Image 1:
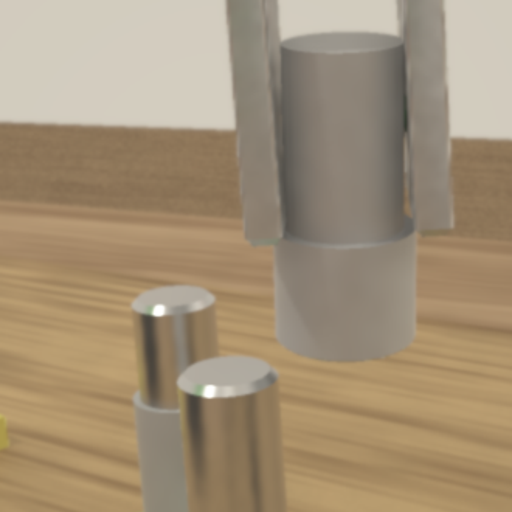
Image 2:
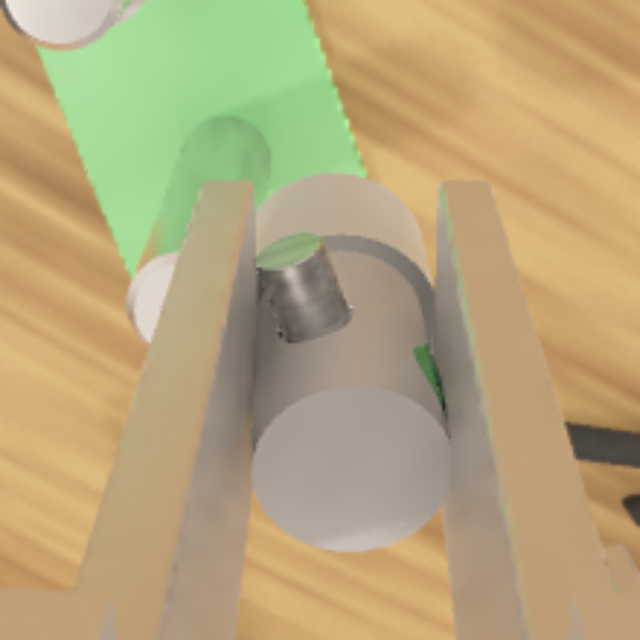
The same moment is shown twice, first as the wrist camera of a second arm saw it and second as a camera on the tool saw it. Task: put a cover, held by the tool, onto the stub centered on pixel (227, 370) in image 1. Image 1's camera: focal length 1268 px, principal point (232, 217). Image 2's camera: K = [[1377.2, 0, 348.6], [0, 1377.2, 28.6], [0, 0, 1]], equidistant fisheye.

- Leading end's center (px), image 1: (345, 334)
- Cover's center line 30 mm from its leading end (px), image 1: (342, 103)
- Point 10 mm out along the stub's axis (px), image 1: (221, 293)
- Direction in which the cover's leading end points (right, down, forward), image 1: [0.04, 0.95, 0.30]
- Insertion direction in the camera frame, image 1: [0.07, 0.97, 0.23]
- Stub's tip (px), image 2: (186, 312)
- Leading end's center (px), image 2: (332, 256)
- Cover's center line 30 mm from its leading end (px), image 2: (348, 419)
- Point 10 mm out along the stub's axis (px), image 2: (176, 354)
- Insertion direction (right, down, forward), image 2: [-0.01, -0.20, 0.98]
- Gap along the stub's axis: 2 mm
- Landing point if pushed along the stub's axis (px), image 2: (332, 249)
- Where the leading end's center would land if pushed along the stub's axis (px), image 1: (346, 347)
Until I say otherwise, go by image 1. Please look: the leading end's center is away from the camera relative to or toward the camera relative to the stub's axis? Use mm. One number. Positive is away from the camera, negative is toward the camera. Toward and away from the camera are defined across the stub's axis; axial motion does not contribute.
6
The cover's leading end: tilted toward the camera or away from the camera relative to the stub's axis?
Away
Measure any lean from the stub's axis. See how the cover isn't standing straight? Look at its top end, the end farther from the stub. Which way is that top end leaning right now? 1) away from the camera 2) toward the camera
2
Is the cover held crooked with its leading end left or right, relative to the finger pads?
Left
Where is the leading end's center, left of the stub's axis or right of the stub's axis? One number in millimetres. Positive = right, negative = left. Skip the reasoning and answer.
15
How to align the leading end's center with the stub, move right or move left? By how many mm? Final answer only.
Left, 15 mm
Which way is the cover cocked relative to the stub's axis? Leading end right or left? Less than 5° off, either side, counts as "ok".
ok
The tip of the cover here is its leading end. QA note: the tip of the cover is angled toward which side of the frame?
Left
